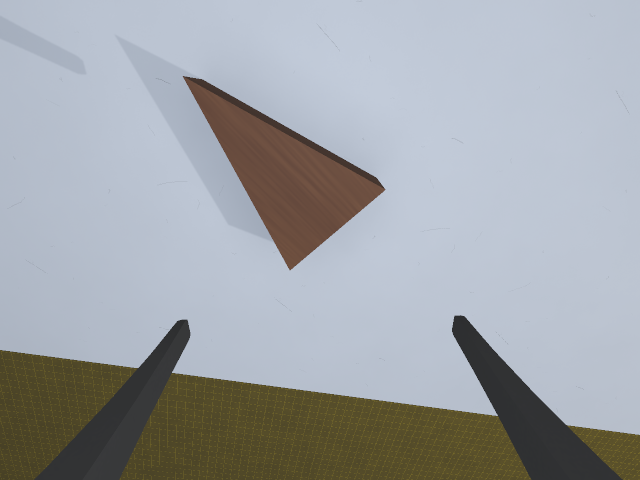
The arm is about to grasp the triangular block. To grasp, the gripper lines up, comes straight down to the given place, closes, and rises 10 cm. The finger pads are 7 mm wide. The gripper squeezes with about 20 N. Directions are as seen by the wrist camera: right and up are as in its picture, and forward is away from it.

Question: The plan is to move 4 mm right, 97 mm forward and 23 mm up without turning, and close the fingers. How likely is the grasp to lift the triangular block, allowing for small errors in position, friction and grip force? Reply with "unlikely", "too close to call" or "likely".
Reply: too close to call

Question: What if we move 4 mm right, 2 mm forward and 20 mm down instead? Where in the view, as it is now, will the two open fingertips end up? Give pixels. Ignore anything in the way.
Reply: (203, 386) and (463, 382)

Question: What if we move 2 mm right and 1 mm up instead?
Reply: (194, 322) and (458, 318)

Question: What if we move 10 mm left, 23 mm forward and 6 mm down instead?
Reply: (187, 327) and (405, 323)

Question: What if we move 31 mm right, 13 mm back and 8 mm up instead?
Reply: (277, 312) and (578, 307)
